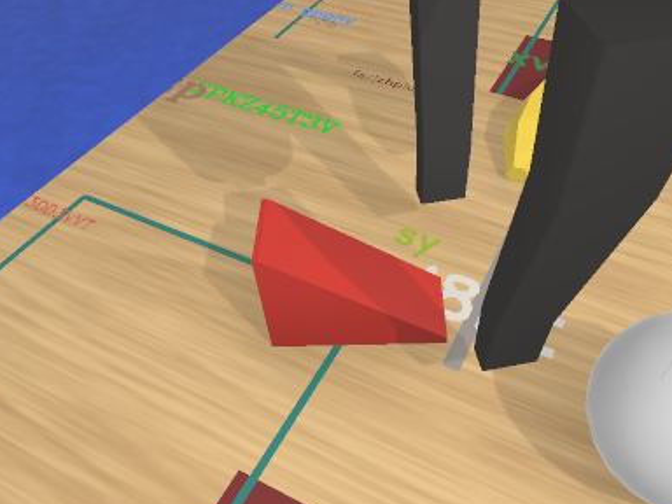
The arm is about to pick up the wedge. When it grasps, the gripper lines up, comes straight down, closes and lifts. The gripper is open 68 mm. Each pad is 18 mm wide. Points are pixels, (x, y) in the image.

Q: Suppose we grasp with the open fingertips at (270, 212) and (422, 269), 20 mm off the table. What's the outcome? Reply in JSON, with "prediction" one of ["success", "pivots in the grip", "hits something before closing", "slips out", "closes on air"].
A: {"prediction": "slips out"}
